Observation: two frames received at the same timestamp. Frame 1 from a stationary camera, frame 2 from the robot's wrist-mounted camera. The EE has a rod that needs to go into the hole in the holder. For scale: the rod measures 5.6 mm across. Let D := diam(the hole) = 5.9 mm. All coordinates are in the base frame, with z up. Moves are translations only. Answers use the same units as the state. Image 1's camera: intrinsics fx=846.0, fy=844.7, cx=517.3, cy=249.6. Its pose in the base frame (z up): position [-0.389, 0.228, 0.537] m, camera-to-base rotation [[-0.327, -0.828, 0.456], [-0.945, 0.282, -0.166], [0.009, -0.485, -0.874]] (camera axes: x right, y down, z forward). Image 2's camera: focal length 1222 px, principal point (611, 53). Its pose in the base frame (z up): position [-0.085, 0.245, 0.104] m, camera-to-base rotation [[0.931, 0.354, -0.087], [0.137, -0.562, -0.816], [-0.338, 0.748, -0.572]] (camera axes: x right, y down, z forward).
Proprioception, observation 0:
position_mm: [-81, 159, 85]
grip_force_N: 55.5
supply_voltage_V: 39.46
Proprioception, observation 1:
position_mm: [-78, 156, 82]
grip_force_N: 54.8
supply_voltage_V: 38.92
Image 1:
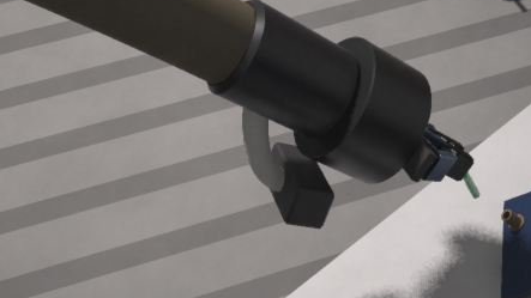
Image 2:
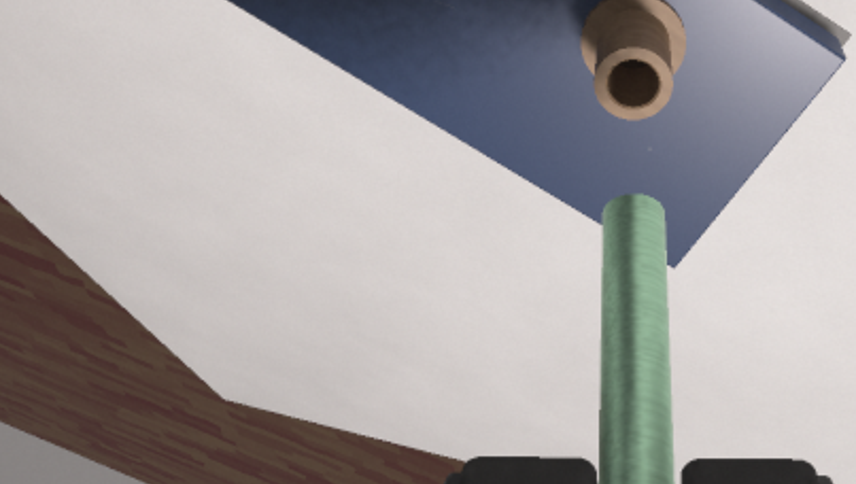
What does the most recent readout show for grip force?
54.8 N

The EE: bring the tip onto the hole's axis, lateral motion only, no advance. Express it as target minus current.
[0, -1, 1]

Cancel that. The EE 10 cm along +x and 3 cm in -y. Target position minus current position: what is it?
[100, -30, 0]

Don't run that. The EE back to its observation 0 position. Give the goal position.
[-81, 159, 85]
